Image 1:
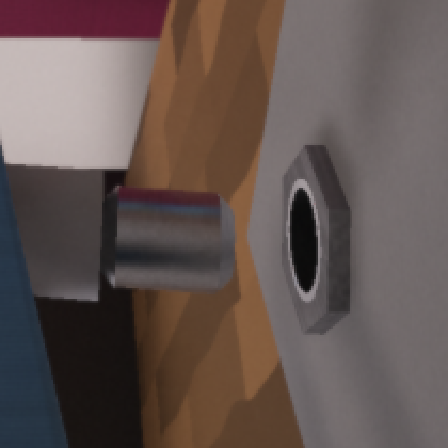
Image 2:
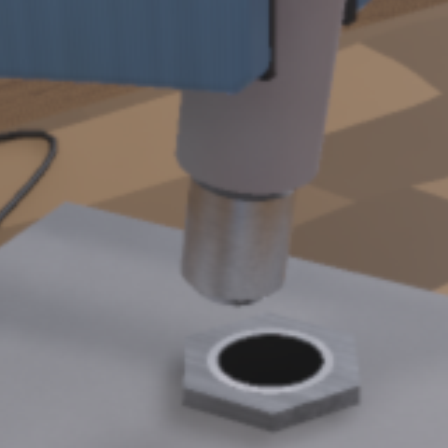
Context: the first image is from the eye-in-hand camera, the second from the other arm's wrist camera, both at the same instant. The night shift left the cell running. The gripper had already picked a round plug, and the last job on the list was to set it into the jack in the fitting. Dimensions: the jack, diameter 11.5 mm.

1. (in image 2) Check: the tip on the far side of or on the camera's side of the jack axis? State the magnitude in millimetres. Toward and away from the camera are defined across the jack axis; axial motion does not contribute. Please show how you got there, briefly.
Image 2: tip at [230, 286], jack at [270, 360]
Image 1: tip at [231, 244], jack at [303, 239]
Let g be the gap along the axis, d the offset away from image 2's camera, and s the offset to the right in image 2
s ≈ -4.3 mm
In image 2 it looks 7.4 mm out along the axis: 0.87 g + 0.5 d + 0.01 s = 7.4
In image 1 it looks 0.5 mm across the axis (down is positive): 0.97 d - 0.26 s = 0.5
Solving: g = 8.9 mm, d = -0.6 mm
Answer: 0.6 mm to the camera's side
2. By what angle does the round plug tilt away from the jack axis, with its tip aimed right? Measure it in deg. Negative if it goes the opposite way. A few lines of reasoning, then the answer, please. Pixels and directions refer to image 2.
Tip at [230, 286]
20 mm back along its center line: [254, 100]
If it were straight, that would be at [231, 96]
The difference has a component of 22.8 px right
At about 10.52 px/mm, that's 22.8 / 10.52 = 2.2 mm
Its tail end leans asin(2.2 / 20) = 6° that way, so its tip points left
Answer: -6
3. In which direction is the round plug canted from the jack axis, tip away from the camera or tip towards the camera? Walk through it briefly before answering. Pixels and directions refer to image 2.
Tip at [230, 286]
20 mm back along its center line: [254, 100]
If it were straight, that would be at [231, 96]
The difference has a component of 3.2 px towards the camera
At about 4.09 px/mm, that's 3.2 / 4.09 = 0.8 mm
Its tail end leans asin(0.8 / 20) = 2° that way, so its tip points away from the camera
Answer: away
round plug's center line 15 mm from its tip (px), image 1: [91, 234]
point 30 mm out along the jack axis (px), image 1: [34, 238]
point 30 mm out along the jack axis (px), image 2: [276, 82]
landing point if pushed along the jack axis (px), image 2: [230, 363]
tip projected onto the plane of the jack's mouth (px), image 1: [314, 244]
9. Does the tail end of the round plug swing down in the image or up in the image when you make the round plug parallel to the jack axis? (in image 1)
down
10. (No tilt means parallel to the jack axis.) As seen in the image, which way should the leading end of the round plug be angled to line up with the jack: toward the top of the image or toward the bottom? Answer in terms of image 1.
top
